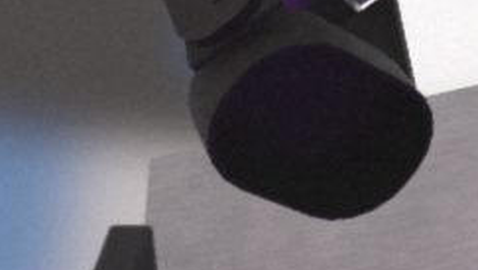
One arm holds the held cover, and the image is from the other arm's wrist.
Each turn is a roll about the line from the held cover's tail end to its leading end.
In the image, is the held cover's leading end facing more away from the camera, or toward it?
Toward
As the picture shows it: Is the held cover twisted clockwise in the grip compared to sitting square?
No
